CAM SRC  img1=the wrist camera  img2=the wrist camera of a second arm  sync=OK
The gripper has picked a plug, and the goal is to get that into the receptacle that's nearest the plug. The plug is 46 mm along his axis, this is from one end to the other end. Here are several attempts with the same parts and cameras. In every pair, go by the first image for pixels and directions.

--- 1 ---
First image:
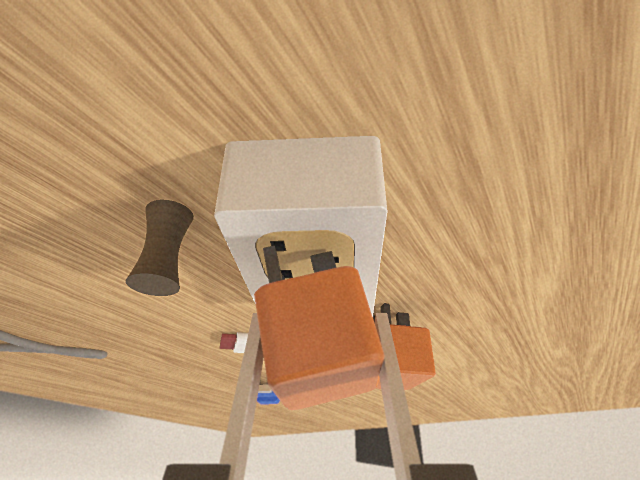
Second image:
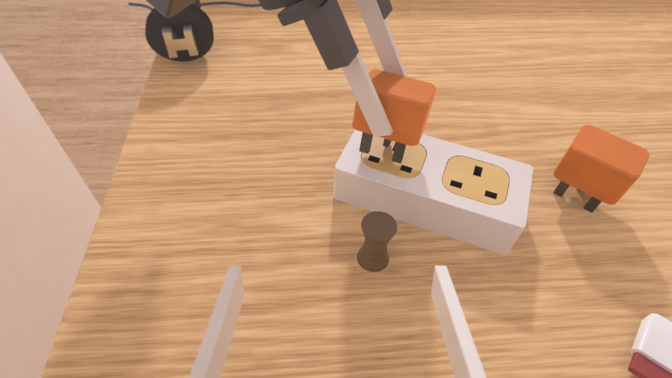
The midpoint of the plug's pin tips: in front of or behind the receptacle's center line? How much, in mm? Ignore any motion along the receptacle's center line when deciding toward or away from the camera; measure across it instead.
6.8 mm in front
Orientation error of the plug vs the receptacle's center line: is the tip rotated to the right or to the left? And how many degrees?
12.7° left
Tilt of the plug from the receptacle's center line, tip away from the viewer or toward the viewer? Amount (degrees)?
0.9° away
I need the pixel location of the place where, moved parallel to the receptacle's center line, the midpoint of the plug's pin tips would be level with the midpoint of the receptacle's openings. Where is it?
(301, 251)

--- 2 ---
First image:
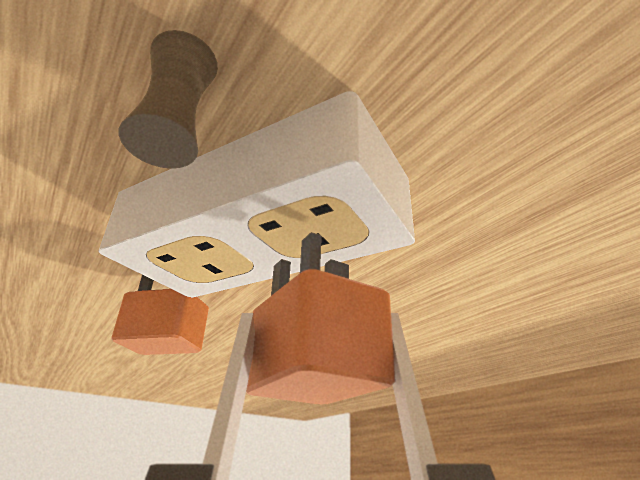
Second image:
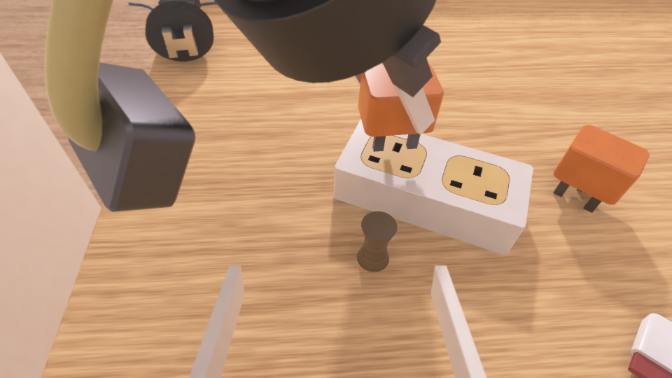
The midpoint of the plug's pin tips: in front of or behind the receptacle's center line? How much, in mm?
0.8 mm in front
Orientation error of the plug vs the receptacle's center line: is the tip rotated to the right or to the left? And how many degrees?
0.0°
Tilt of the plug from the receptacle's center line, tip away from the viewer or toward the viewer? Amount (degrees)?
0.0°
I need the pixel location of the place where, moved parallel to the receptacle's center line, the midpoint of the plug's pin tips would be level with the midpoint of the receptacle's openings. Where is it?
(320, 230)

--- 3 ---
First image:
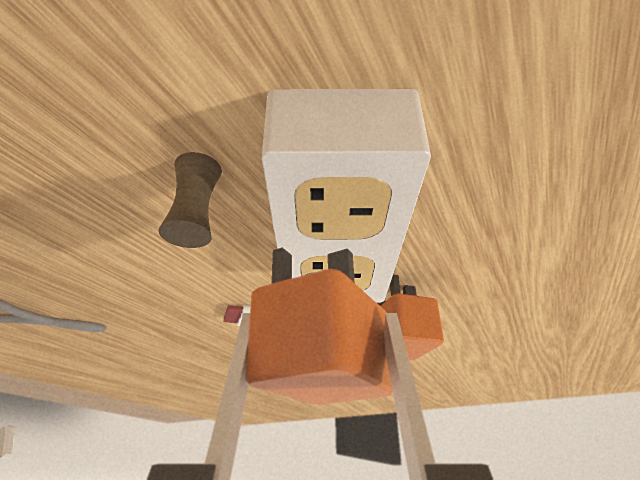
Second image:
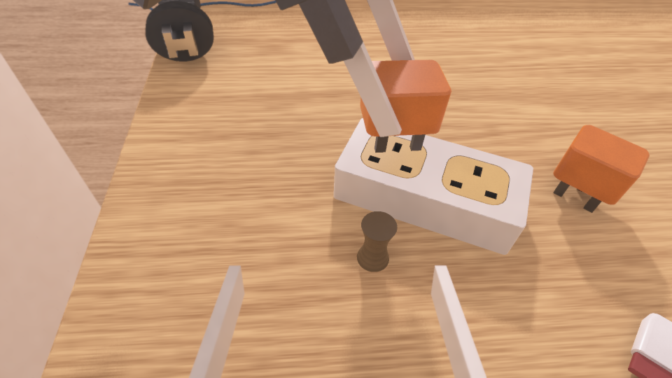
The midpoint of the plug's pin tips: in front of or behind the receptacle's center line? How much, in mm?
0.8 mm in front
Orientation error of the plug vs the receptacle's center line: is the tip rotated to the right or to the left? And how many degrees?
0.9° left
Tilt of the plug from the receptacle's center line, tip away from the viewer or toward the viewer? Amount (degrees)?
0.5° toward
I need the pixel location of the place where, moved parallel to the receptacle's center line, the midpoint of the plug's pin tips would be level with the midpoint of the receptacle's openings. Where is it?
(320, 211)

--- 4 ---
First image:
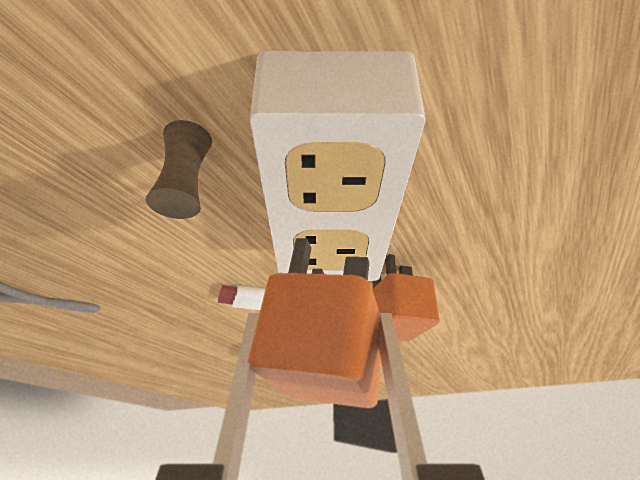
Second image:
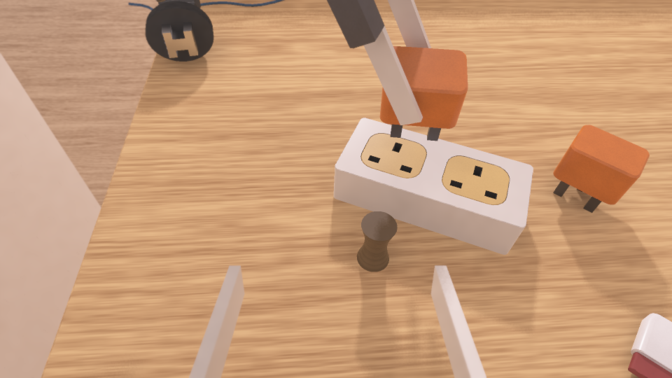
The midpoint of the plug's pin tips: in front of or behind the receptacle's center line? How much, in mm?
8.6 mm behind
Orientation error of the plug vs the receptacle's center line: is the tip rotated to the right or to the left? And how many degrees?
9.2° right
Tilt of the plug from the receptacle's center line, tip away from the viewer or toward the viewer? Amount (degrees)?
0.6° away
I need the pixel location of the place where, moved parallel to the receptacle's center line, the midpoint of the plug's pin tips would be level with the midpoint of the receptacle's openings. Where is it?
(335, 194)

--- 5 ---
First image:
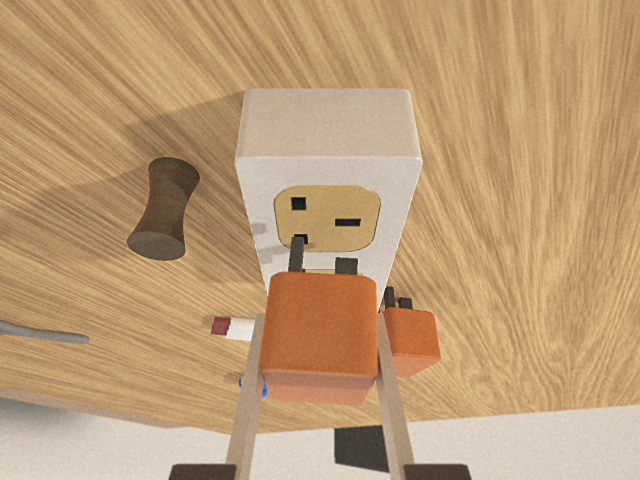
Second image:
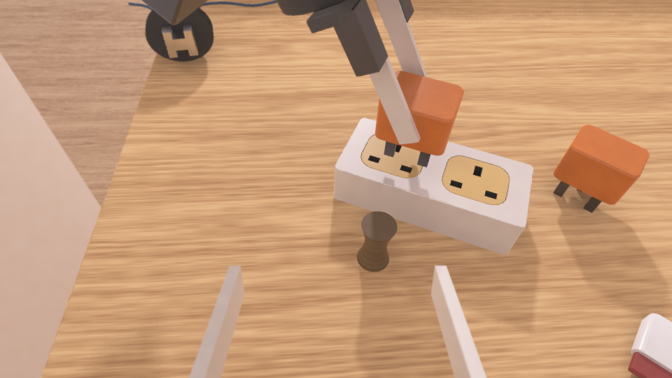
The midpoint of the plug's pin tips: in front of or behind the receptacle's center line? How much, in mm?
9.5 mm behind
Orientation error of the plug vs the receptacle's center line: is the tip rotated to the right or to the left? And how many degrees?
3.6° right
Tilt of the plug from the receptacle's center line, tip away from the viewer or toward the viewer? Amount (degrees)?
0.1° away
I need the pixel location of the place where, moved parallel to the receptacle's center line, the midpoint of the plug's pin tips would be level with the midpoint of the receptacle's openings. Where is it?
(325, 237)

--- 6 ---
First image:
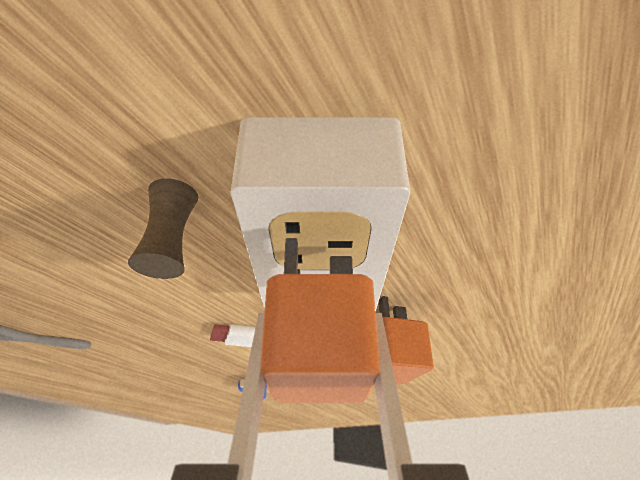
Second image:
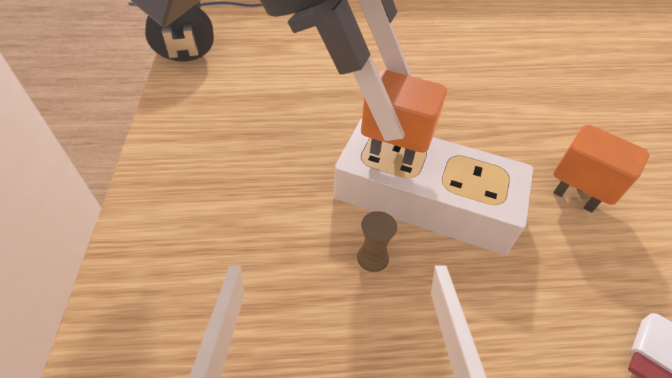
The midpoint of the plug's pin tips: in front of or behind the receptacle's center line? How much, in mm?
0.0 mm
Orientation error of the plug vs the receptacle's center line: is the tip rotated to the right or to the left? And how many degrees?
0.0°
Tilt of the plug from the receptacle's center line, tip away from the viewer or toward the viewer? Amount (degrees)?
0.0°
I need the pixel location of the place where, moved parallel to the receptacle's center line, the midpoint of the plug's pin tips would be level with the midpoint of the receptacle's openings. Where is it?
(319, 244)
